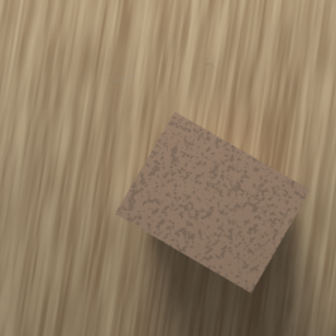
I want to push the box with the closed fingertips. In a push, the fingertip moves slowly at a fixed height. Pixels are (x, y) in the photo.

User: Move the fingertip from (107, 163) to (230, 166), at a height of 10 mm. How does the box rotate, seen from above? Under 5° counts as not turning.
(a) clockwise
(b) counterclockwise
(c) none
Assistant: a
